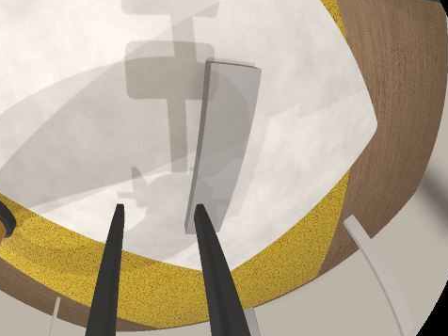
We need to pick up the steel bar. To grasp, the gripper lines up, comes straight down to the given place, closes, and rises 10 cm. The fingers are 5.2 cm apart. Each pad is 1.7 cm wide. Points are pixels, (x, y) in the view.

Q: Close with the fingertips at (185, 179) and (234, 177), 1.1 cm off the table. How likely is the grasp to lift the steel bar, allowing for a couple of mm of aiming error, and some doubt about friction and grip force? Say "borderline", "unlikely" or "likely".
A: borderline
